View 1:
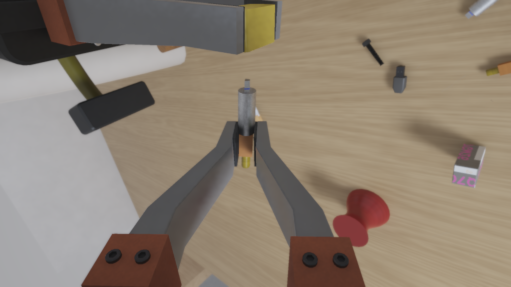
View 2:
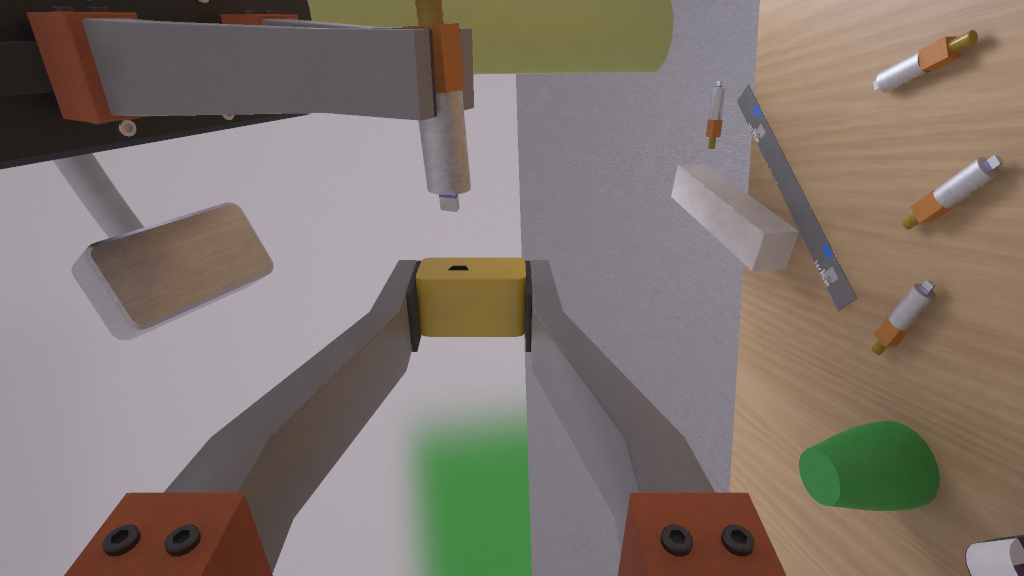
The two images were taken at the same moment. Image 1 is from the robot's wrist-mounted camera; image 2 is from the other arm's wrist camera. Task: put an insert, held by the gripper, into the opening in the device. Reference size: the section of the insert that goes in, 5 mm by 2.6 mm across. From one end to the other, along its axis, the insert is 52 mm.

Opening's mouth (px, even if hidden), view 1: (245, 46)
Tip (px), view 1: (247, 80)
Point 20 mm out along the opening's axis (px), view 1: (247, 86)
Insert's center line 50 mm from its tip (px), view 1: (245, 162)
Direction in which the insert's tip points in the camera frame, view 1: [0.03, -0.87, -0.49]
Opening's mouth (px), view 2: (458, 267)
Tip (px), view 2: (451, 209)
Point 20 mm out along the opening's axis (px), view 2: (455, 195)
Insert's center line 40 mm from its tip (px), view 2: (432, 39)
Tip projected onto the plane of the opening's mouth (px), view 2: (454, 266)
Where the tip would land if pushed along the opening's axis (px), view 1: (246, 47)
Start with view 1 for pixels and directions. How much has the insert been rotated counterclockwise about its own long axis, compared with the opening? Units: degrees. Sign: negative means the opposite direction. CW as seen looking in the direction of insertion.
-28.1
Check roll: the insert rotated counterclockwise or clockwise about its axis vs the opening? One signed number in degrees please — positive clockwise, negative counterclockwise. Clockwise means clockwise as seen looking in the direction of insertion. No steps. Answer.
28.1
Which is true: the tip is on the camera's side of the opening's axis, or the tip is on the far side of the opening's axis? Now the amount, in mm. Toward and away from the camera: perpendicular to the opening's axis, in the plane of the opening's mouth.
Camera's side, 2 mm
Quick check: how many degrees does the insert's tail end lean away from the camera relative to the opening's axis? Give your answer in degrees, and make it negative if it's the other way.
-1.8
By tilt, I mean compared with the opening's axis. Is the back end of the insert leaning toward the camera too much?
Yes
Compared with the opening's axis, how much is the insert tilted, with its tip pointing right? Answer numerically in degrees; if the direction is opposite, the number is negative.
3.0
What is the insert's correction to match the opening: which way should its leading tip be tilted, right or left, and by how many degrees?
Left, 3.0 degrees
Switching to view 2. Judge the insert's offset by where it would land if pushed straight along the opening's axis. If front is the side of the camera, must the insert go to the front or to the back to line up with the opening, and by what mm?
To the front, 1 mm.
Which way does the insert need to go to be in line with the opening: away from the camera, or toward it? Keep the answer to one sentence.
It needs to go toward the camera.
